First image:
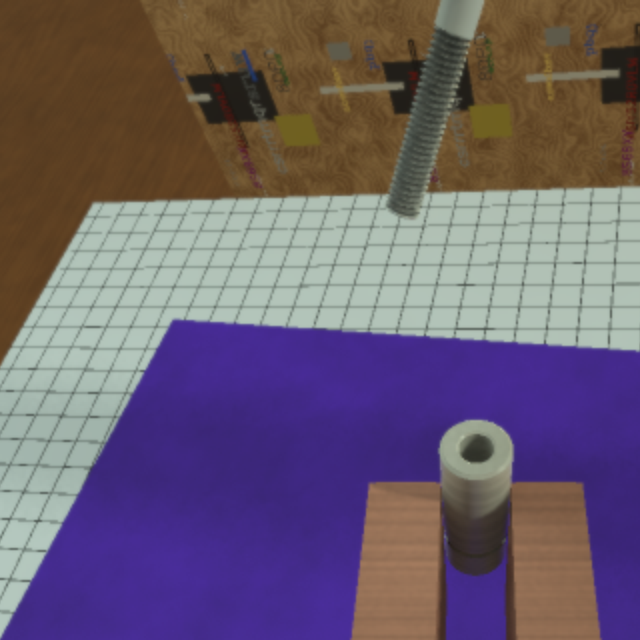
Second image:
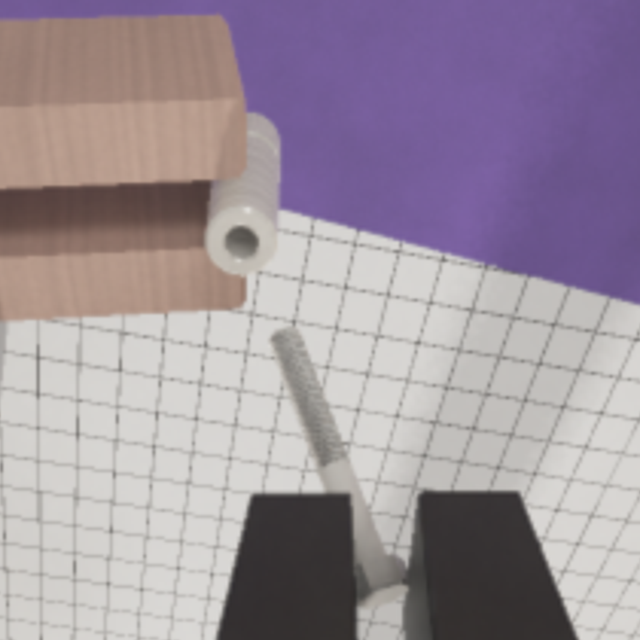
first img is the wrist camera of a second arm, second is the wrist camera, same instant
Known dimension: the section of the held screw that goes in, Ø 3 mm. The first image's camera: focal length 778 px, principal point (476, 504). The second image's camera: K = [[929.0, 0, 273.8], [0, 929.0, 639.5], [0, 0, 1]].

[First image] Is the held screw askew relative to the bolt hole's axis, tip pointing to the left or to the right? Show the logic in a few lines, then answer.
Tip at (401, 212)
10 mm back along its center line: (438, 83)
If it were straight, that would be at (390, 93)
The difference has a component of 47.7 px to the right
At about 13.7 px/mm, that's 47.7 / 13.7 = 3.5 mm
Its rear end leans asin(3.5 / 10) = 20° that way, so its tip points to the left
So: left
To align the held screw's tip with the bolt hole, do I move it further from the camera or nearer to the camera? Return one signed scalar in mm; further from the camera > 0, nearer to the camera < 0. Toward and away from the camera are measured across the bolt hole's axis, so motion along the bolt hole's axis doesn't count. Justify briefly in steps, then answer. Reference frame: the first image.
The first image: tip at (401, 212), bolt hole at (476, 447)
The second image: tip at (283, 336), bolt hole at (241, 243)
Let g be the gap along the axis, d the offset away from the first image's camera, and s the offset to the right in the first image
s ≈ -6.0 mm
In the first image it looks 19.3 mm out along the axis: 0.58 g + 0.81 d + 0.05 s = 19.3
In the second image it looks 4.3 mm across the axis (right is positive): 0.99 d + 0.14 s = 4.3
Solving: g = 26.5 mm, d = 5.2 mm
So: -5.2
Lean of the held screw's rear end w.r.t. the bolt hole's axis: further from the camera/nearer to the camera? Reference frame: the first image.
further
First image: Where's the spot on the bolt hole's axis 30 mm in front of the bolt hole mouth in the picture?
(477, 212)
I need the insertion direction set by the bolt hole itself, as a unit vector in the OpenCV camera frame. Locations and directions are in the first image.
[0.00, 0.52, 0.85]
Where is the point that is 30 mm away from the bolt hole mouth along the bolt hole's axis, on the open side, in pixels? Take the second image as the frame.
(228, 419)
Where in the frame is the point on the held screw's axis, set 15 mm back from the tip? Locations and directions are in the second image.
(340, 484)
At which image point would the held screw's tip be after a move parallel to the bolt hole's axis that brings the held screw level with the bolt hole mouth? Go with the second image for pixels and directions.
(286, 188)
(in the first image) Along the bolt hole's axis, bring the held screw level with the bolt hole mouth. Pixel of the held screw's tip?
(420, 411)
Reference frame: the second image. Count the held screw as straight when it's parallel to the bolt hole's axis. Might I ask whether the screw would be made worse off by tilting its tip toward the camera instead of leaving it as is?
Yes
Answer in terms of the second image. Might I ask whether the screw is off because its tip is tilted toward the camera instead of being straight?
Yes
